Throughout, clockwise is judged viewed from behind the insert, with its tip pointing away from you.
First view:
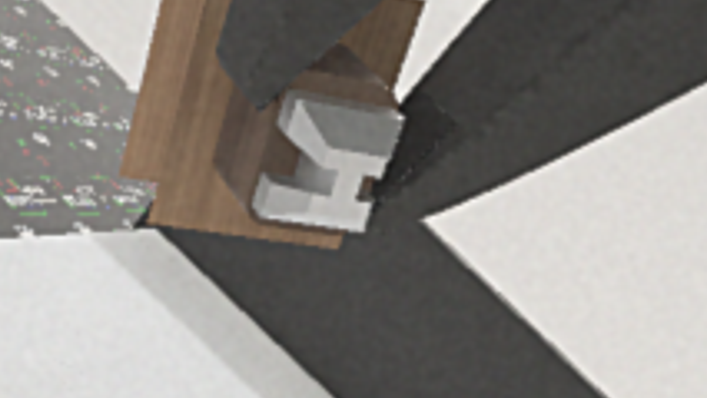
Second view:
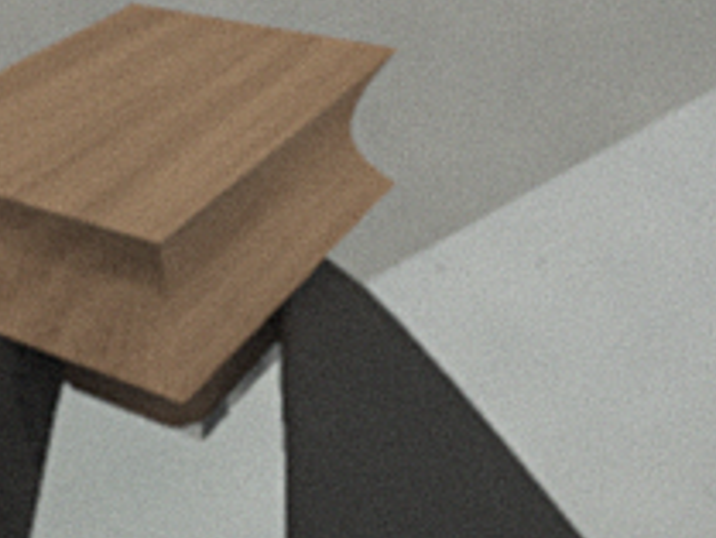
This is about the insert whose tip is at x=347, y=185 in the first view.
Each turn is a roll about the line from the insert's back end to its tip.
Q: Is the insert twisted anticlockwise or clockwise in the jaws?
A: Clockwise
